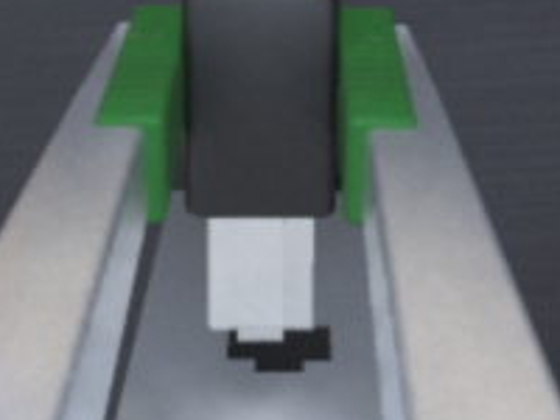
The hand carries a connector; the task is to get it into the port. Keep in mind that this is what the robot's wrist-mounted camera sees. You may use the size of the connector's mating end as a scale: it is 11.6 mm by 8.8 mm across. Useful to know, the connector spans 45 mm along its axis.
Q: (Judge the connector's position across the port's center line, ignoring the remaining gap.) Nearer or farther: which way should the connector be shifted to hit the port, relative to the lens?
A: Farther

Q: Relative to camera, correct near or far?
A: Far

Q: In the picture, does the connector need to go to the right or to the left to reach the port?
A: It needs to go to the right.

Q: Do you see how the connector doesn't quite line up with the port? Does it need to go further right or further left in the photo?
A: It needs to go further right.

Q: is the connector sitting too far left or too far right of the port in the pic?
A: too far left
